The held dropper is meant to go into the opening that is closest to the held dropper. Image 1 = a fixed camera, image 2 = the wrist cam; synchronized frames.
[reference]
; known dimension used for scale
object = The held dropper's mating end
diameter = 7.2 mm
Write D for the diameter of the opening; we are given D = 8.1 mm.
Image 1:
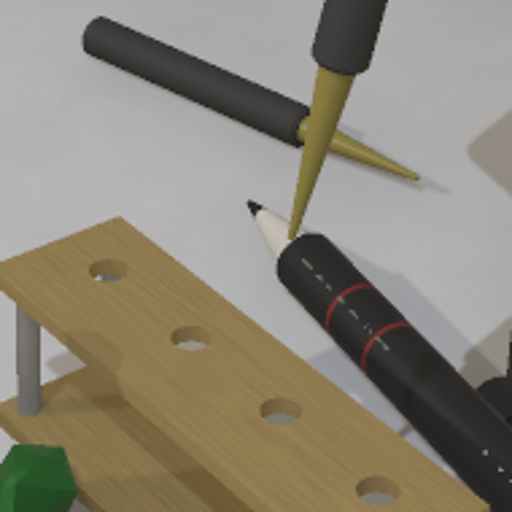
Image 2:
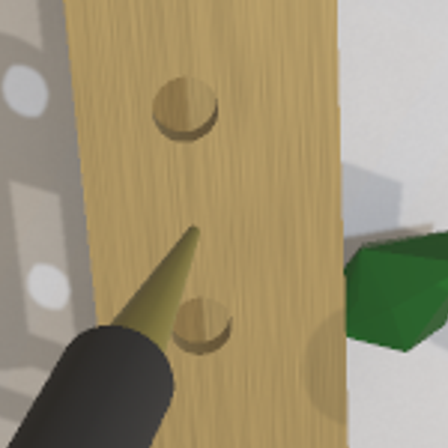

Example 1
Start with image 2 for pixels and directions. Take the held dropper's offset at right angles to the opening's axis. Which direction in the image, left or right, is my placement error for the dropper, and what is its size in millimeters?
Left, 1.1 mm
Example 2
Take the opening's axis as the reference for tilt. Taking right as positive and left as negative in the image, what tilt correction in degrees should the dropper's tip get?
-14.4°
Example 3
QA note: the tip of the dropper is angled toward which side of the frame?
Right
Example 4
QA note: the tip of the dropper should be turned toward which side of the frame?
Left
